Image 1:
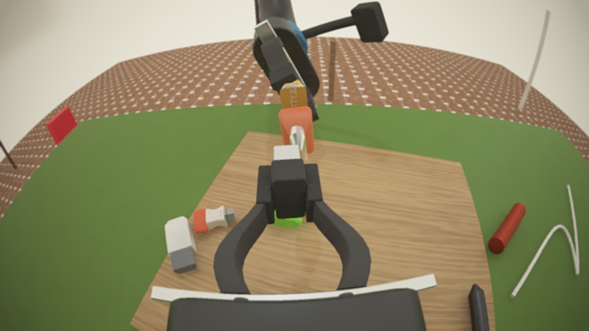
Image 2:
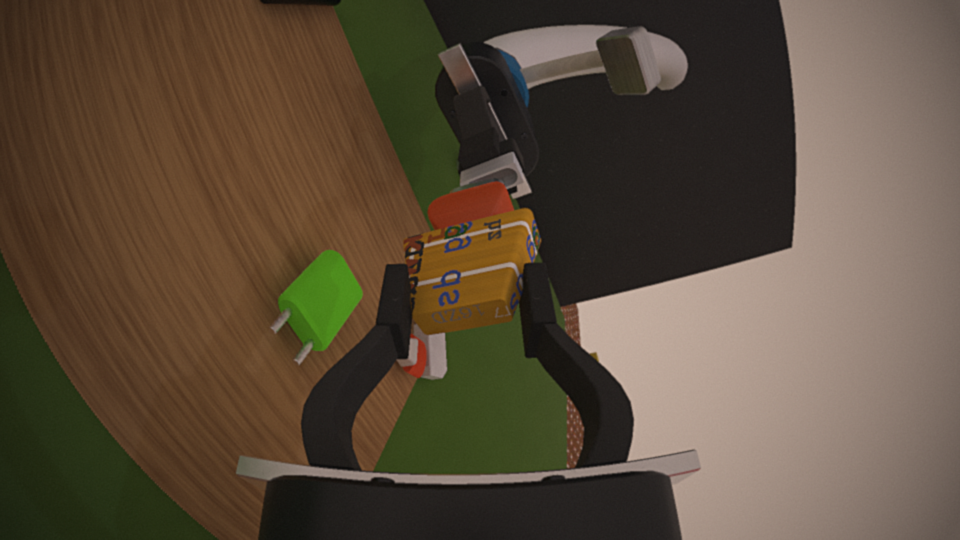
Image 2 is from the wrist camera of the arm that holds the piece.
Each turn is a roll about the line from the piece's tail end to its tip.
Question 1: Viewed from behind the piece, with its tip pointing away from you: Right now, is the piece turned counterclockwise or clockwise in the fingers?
counterclockwise
